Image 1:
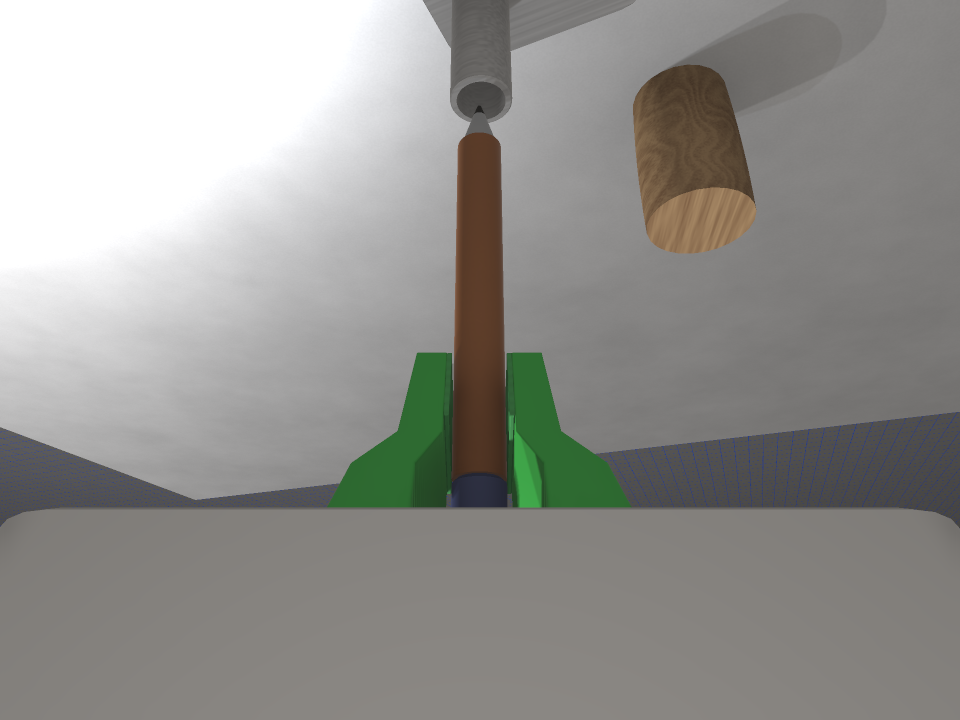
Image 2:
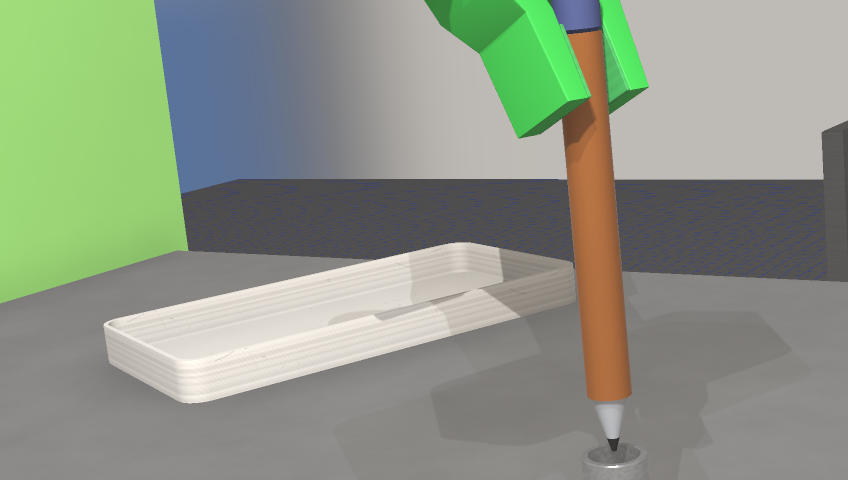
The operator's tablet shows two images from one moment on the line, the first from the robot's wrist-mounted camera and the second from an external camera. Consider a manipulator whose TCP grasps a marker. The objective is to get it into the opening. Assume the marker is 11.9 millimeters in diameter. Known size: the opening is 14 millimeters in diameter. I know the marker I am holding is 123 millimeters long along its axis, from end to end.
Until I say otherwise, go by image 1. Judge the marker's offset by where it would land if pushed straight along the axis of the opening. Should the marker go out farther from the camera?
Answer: No
